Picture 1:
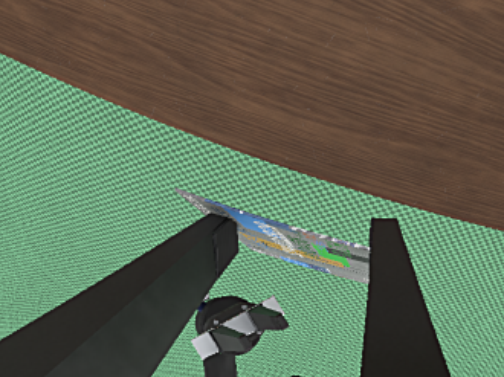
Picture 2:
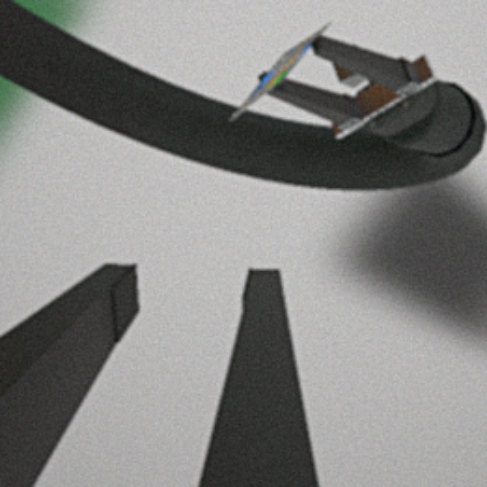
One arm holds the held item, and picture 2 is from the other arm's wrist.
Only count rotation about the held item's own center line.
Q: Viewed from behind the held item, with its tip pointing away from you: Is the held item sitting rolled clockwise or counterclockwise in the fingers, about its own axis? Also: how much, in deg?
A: clockwise, 14°

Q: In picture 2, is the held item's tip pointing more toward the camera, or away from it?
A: toward

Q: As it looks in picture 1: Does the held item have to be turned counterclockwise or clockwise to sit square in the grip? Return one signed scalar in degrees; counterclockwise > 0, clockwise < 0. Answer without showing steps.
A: 14

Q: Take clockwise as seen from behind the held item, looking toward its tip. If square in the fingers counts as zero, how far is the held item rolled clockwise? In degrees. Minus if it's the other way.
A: 14
